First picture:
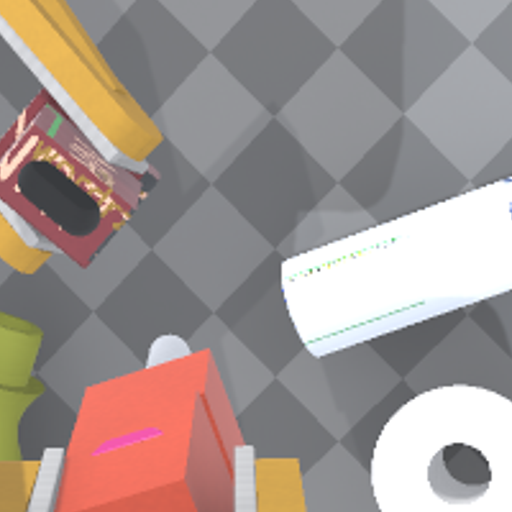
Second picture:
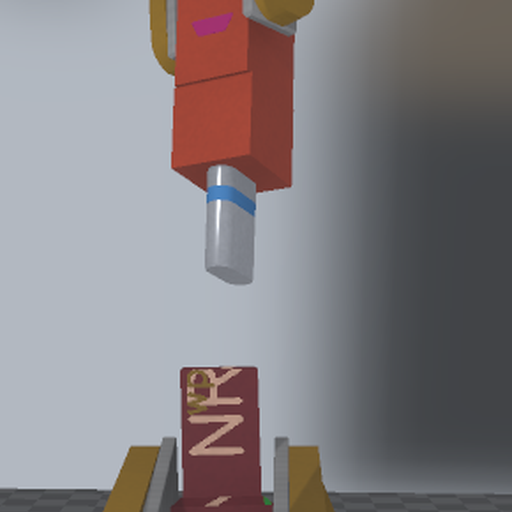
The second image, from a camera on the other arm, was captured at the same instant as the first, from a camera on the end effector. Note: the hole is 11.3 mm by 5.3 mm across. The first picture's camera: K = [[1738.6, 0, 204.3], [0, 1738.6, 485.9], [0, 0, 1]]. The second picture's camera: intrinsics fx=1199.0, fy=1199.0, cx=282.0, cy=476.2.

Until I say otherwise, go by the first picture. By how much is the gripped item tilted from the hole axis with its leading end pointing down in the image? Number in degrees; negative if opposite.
-3
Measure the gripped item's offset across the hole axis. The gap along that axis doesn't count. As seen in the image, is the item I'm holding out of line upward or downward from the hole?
downward
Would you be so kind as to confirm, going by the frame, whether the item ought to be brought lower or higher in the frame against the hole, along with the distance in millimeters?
Higher, 16 mm
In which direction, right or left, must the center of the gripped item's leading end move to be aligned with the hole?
left
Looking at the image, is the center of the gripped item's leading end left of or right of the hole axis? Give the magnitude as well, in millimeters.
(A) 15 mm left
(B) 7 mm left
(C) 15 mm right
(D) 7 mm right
C
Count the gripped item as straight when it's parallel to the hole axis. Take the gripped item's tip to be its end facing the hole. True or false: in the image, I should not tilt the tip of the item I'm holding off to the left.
False
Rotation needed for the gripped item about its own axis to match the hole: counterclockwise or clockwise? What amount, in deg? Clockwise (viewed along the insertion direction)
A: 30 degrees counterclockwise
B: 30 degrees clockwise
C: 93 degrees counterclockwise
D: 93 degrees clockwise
A
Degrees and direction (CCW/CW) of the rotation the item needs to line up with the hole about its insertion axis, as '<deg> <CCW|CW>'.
30 CCW
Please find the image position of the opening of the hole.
(59, 198)
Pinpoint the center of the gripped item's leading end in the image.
(179, 376)
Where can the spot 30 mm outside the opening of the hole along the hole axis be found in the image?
(33, 257)
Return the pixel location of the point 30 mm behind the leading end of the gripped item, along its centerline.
(161, 484)
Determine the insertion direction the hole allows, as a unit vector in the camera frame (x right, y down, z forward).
[0.01, -0.36, 0.93]
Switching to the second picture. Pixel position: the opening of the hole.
(218, 379)
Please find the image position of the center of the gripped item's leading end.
(229, 275)
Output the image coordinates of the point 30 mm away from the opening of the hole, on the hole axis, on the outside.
(212, 159)
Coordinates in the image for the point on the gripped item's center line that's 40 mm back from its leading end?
(237, 26)
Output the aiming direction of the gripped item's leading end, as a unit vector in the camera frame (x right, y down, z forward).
[-0.02, 0.99, -0.14]
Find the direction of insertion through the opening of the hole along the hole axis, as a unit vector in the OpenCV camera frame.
[0.03, 0.99, -0.12]
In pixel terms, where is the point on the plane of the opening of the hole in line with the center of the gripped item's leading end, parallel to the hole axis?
(233, 408)
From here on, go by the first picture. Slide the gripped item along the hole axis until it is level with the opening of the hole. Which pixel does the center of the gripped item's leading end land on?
(183, 326)
